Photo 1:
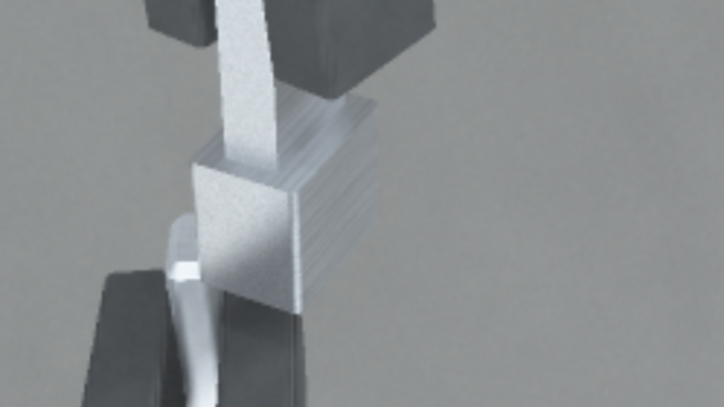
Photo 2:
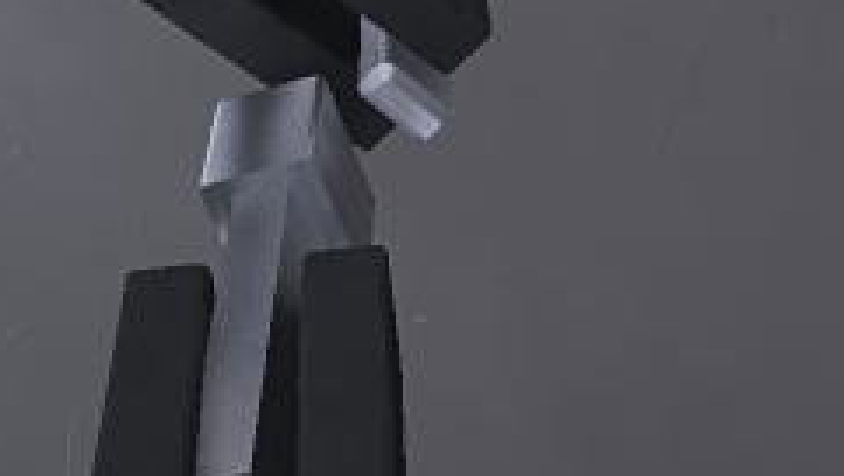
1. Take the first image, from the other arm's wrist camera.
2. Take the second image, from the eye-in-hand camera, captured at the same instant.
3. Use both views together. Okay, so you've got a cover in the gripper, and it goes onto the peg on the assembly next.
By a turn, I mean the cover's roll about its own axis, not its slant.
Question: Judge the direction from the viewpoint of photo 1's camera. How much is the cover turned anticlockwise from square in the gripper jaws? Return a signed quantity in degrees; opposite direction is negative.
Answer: +13
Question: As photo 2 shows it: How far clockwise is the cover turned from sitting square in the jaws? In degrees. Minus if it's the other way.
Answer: -13
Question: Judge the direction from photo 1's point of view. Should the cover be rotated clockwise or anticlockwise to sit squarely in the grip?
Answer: Clockwise
